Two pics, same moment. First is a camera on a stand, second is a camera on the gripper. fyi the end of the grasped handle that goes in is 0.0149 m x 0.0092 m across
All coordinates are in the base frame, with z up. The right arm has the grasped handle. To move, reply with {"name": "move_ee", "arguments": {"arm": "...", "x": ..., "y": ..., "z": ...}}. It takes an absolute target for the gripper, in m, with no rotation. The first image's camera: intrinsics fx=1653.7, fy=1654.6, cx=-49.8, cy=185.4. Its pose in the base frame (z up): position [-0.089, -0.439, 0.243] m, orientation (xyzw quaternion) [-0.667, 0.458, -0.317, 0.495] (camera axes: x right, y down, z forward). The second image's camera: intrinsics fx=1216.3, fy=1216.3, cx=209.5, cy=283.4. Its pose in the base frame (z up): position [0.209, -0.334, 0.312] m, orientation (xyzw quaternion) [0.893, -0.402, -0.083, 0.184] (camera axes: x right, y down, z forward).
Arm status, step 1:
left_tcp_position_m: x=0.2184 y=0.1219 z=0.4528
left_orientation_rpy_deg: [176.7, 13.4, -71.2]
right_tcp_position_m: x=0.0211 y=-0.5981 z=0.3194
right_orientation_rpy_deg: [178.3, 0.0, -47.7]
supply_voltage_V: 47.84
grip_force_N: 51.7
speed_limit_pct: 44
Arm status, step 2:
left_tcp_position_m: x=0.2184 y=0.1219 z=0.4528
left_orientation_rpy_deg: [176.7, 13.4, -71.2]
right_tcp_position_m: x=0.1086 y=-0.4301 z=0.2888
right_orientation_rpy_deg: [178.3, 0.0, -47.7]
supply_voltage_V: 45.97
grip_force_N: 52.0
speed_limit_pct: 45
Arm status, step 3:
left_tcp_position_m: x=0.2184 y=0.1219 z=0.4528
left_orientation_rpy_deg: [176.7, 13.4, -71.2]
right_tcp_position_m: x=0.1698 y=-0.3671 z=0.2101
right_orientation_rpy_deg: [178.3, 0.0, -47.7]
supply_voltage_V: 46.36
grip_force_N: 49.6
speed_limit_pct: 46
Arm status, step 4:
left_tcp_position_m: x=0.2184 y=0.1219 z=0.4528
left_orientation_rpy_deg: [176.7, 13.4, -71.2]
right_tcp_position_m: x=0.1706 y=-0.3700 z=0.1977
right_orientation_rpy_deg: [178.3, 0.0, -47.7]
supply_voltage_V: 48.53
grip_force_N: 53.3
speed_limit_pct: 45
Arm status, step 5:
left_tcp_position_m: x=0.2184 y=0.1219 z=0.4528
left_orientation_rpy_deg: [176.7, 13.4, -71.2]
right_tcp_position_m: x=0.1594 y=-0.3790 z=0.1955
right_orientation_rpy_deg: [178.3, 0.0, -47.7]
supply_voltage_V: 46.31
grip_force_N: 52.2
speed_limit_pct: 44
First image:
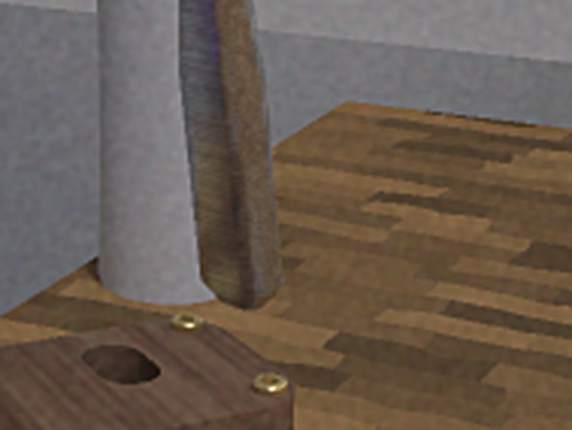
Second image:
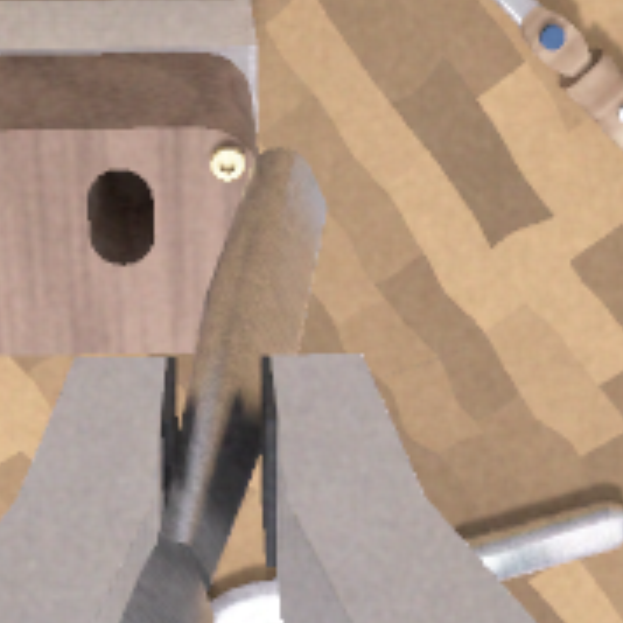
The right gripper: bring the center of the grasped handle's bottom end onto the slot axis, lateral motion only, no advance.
{"name": "move_ee", "arguments": {"arm": "right", "x": 0.1362, "y": -0.3642, "z": 0.1955}}

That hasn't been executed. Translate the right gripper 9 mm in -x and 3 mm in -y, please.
{"name": "move_ee", "arguments": {"arm": "right", "x": 0.1504, "y": -0.3820, "z": 0.1955}}
